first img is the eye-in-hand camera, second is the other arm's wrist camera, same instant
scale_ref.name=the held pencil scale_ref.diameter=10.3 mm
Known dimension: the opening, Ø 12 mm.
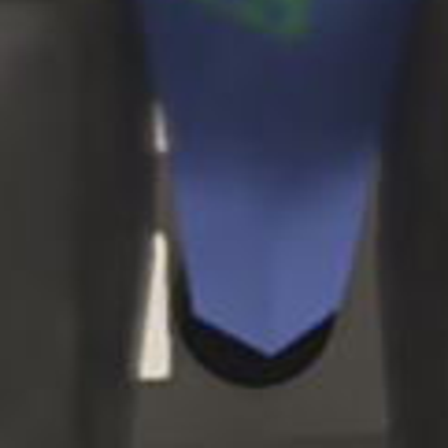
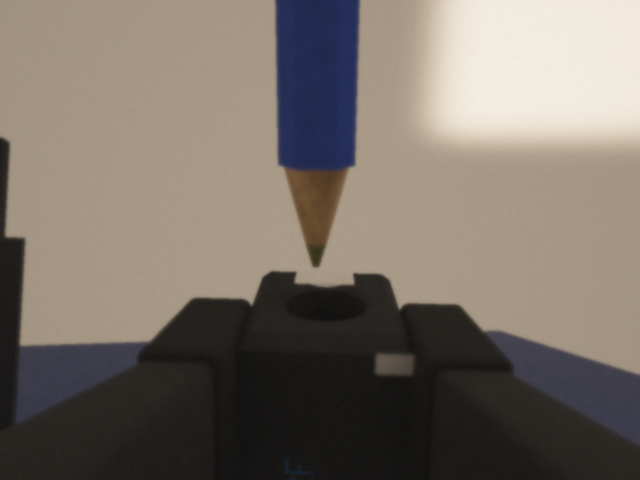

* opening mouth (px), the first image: (254, 295)
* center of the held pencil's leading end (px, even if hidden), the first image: (263, 303)
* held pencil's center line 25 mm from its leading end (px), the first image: (265, 230)
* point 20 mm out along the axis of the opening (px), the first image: (254, 237)
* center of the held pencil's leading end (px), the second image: (315, 266)
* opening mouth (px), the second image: (325, 300)
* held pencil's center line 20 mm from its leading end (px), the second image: (316, 121)
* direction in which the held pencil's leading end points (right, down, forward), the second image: [-0.01, 0.96, 0.28]
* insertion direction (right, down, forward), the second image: [-0.02, 0.96, 0.27]
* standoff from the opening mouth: 5.4 mm
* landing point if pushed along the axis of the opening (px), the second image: (315, 301)
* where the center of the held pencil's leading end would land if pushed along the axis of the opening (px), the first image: (263, 317)
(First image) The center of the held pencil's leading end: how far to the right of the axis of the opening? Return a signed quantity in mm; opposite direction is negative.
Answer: +0.6
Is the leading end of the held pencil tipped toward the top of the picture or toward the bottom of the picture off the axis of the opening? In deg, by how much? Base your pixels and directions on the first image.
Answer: 1 degree up
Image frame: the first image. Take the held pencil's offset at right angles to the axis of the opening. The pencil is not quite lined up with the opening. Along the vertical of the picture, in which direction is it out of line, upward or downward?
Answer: Downward
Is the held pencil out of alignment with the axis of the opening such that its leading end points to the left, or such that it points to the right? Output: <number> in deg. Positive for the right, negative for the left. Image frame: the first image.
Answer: 0
